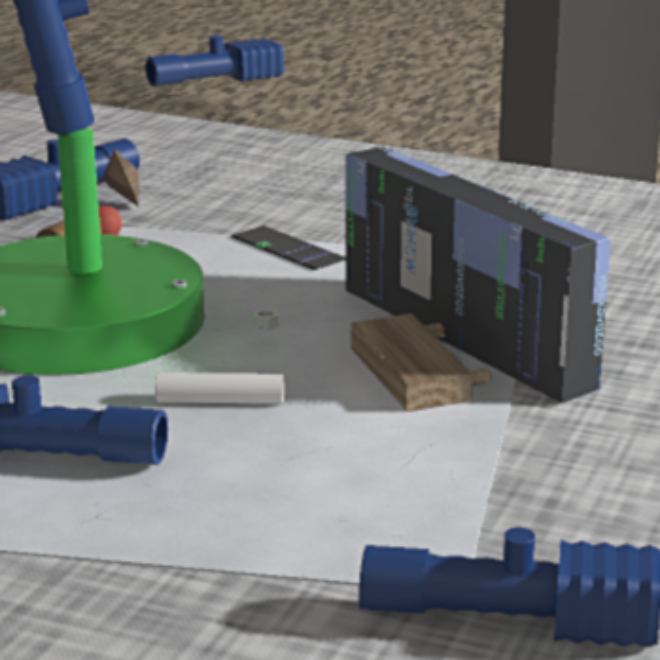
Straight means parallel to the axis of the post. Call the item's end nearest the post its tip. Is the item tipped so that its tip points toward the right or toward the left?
Its tip points toward the right.
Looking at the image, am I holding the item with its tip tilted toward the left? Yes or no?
No
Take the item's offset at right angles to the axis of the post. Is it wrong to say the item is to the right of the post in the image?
Yes
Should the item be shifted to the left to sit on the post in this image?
No
